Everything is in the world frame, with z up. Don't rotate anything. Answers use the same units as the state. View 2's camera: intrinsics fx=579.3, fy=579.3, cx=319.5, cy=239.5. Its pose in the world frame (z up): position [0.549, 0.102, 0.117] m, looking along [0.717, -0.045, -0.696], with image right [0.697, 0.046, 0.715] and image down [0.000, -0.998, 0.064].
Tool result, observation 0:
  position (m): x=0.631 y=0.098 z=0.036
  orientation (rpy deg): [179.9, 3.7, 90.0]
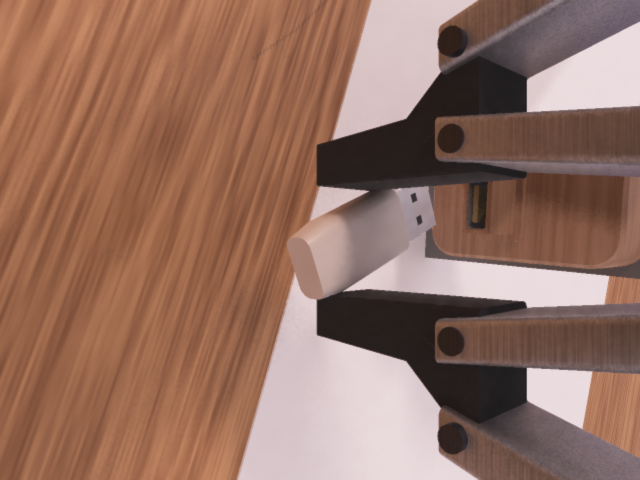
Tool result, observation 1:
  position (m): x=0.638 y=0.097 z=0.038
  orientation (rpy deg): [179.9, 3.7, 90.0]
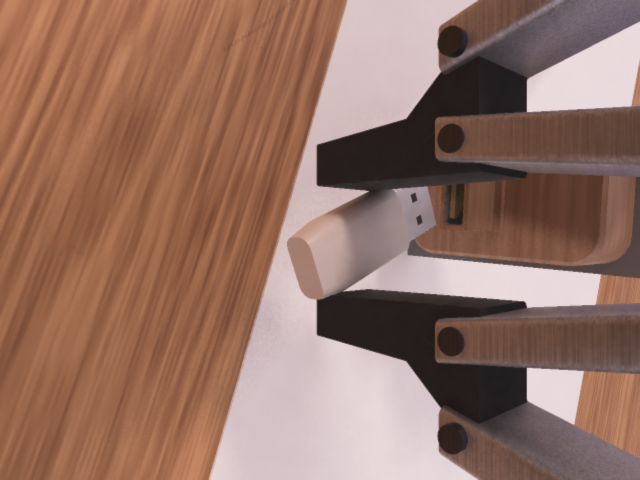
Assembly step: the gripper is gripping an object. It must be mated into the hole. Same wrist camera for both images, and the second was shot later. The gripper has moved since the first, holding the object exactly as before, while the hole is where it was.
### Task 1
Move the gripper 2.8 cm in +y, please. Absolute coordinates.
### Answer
x=0.638 y=0.125 z=0.038

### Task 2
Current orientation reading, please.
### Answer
[179.9, 3.7, 90.0]

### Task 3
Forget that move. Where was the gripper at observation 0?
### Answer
x=0.631 y=0.098 z=0.036
